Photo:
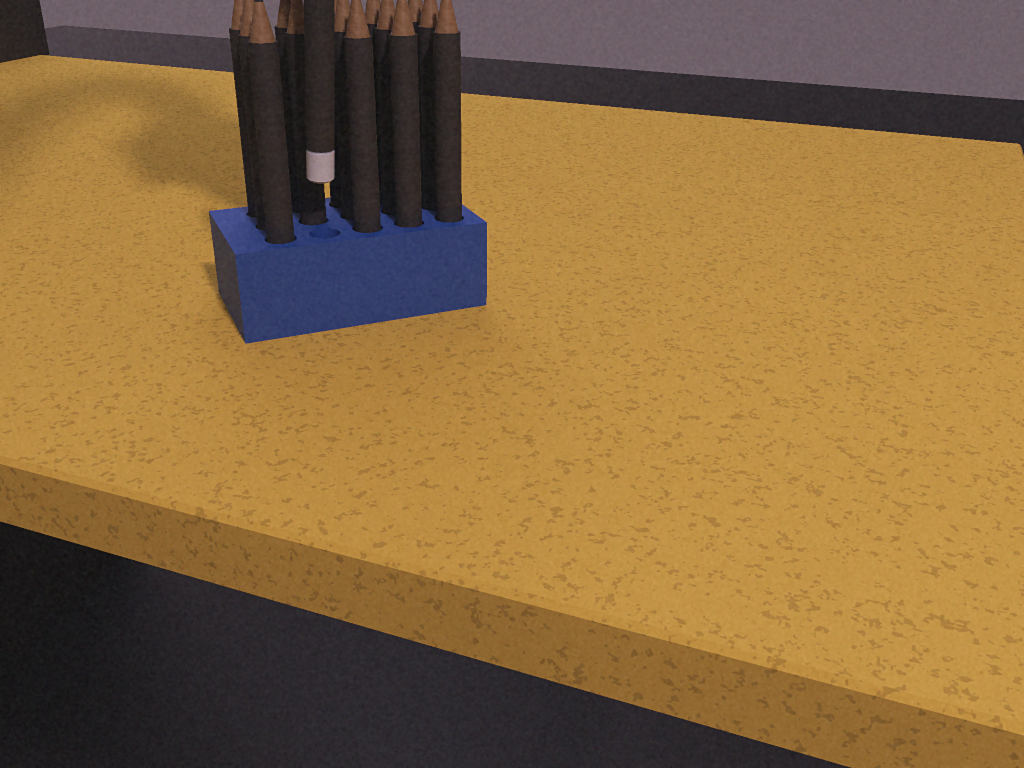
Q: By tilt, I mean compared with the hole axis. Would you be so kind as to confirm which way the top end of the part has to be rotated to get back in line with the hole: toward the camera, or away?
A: Away
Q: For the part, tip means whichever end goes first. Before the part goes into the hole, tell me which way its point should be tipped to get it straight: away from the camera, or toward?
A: Toward
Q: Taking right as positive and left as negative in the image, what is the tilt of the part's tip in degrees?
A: -3°
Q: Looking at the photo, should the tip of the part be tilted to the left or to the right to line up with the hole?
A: To the right.
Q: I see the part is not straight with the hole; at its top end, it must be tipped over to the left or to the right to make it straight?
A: It must be tipped to the left.
